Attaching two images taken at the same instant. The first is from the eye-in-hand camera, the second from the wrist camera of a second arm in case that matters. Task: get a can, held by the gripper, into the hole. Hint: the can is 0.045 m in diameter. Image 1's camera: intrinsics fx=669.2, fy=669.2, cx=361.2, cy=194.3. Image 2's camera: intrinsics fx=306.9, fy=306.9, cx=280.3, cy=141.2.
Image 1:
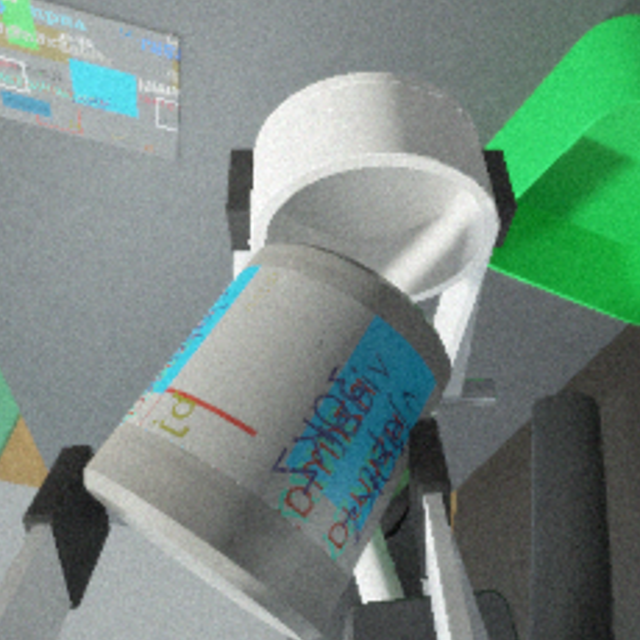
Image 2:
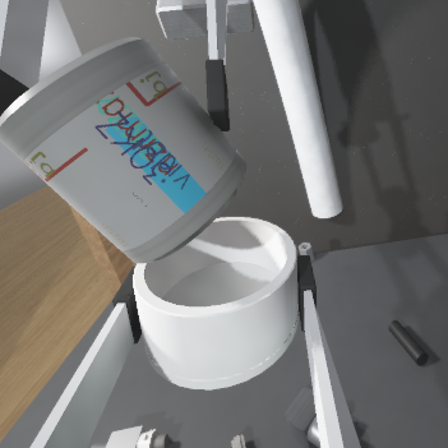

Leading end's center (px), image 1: [351, 315]
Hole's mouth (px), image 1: [375, 242]
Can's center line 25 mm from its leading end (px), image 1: [281, 424]
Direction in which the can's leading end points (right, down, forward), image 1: [0.49, -0.68, 0.55]
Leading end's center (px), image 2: [194, 208]
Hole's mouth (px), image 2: [218, 254]
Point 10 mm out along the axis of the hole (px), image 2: [215, 227]
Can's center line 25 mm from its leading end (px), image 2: [140, 150]
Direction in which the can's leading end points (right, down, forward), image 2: [0.57, 0.77, 0.30]
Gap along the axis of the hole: 17.6 mm
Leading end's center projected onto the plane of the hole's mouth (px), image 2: [200, 256]
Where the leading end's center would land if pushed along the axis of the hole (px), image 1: [347, 244]
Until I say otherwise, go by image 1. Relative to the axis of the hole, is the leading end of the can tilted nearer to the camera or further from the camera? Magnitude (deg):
1° nearer
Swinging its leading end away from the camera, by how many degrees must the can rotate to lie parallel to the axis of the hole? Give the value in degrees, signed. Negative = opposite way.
1
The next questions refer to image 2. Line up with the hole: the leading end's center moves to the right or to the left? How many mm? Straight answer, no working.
6.0 mm right
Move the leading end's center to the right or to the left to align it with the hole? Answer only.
Right
